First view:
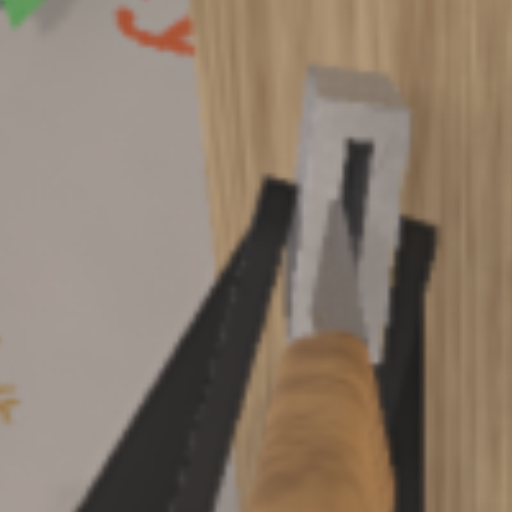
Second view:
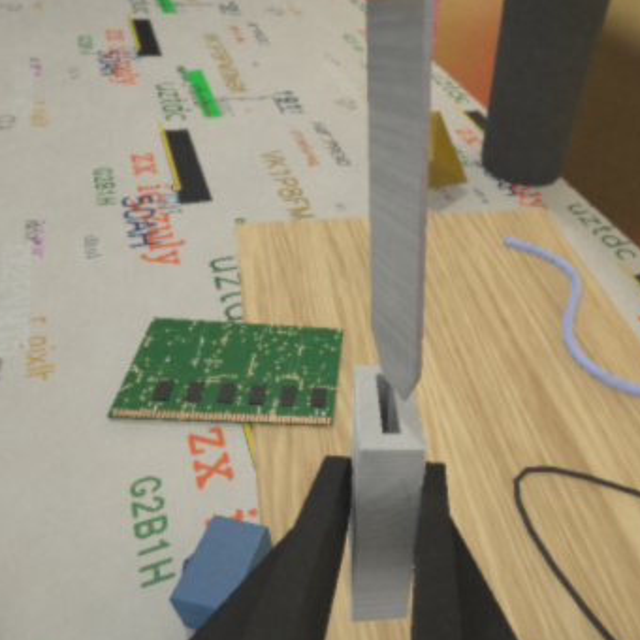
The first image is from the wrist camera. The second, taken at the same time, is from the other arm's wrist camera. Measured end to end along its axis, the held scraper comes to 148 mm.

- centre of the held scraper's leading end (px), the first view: [353, 272]
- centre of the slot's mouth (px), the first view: [348, 234]
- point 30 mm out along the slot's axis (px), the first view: [360, 283]
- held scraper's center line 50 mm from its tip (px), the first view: [342, 380]
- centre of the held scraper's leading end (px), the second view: [394, 387]
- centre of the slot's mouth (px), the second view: [386, 400]
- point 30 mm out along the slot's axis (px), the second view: [397, 256]
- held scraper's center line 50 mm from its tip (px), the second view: [395, 102]
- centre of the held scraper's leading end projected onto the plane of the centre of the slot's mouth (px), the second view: [392, 410]
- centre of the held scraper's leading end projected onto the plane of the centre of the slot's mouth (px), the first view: [351, 264]
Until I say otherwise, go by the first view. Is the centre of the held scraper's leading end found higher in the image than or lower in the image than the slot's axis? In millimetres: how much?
lower, 4 mm
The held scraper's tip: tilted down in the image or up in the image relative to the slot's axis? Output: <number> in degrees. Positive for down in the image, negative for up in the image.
-1
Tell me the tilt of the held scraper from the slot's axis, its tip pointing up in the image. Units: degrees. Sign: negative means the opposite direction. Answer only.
1
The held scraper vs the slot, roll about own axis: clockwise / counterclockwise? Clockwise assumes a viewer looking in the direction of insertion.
counterclockwise
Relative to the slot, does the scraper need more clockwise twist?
Yes.
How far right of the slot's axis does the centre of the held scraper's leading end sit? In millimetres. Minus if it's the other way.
0
